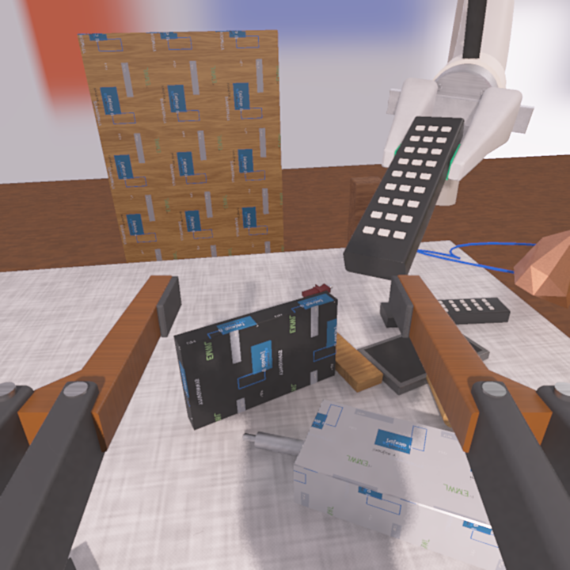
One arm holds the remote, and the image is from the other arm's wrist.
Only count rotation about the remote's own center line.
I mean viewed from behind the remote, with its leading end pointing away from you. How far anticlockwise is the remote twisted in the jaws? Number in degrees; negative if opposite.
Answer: -7
